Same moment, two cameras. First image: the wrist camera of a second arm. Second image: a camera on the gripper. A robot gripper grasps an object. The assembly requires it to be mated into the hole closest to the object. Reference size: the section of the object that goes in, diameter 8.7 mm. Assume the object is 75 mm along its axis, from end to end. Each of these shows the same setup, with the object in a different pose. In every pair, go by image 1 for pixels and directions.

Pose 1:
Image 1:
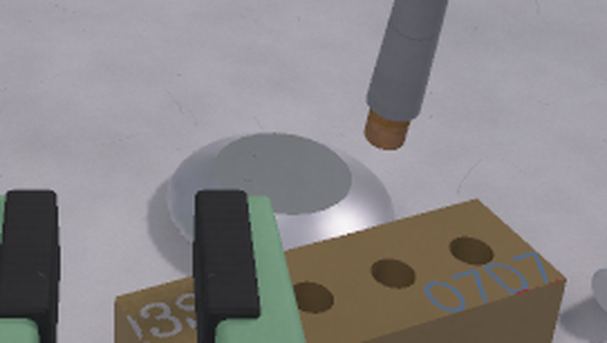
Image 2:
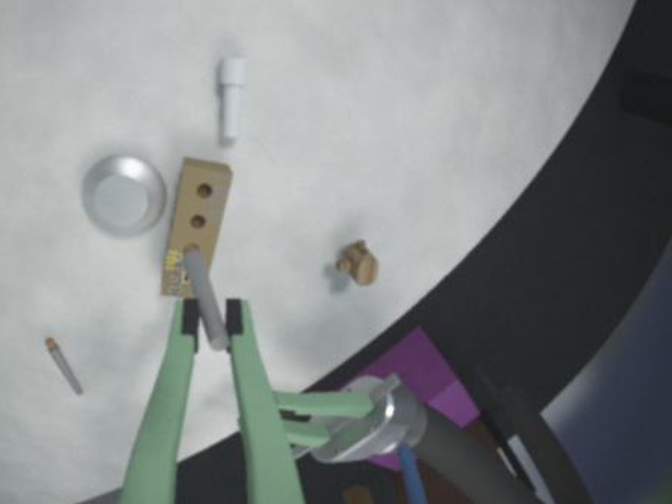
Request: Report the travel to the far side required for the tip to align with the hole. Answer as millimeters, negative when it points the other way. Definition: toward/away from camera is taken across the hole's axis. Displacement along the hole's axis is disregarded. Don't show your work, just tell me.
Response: -1.3

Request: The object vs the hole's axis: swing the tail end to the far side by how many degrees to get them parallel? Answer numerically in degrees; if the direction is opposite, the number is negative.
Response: +5

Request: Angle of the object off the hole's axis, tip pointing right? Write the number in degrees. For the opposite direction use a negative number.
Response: -6

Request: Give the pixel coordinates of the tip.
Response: (383, 137)

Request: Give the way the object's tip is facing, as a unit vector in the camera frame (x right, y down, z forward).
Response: [-0.07, 0.85, 0.53]

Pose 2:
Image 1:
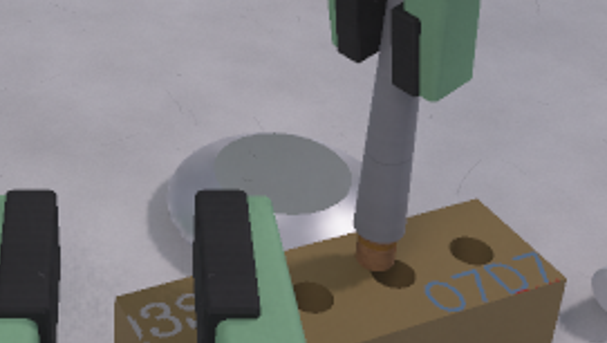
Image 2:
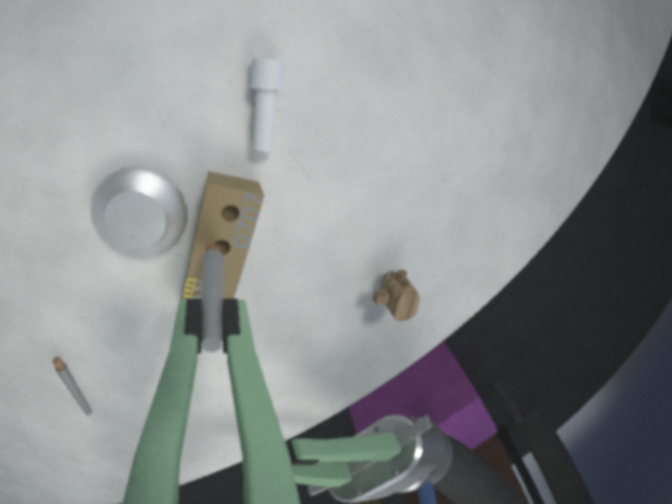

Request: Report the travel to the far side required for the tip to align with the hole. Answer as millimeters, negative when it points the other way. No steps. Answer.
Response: -2.1

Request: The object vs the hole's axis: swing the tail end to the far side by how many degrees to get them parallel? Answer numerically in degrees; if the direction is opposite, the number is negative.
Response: 0

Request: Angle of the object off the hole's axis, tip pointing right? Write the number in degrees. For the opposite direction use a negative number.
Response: 0

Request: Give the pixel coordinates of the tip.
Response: (374, 259)

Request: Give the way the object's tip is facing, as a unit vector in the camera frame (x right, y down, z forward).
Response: [0.00, 0.90, 0.43]

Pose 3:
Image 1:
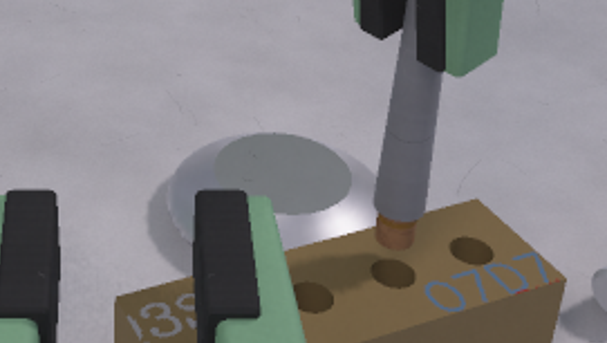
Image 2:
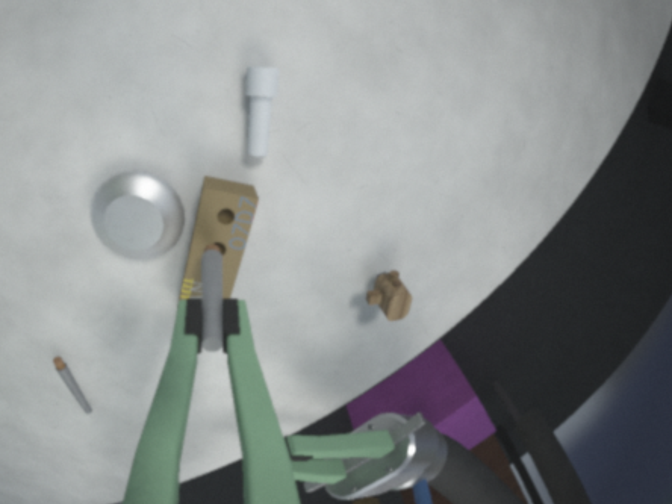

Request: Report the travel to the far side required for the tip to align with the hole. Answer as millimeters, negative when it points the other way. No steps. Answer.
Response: -4.3

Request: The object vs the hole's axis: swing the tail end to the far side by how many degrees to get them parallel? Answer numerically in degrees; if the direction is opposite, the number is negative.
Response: 0

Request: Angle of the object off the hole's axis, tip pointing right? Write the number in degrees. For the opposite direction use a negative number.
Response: 0

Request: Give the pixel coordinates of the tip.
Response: (394, 238)

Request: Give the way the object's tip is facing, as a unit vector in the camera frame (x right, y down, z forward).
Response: [0.00, 0.90, 0.43]

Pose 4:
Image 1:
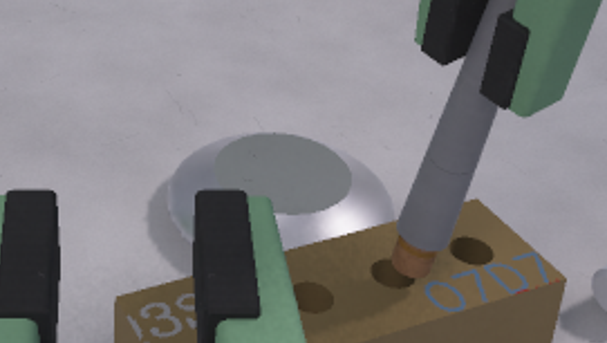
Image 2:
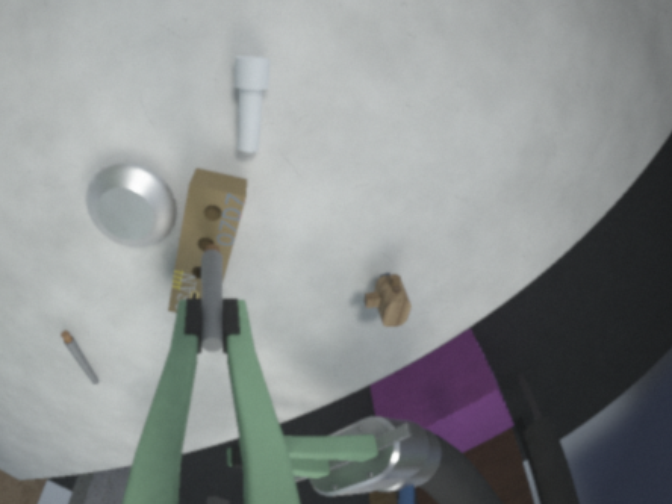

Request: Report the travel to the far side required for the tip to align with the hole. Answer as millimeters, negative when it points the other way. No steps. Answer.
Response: +2.7

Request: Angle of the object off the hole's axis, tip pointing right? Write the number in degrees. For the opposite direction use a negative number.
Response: -9

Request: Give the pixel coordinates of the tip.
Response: (410, 264)

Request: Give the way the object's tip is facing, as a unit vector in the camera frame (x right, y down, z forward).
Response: [-0.16, 0.87, 0.47]
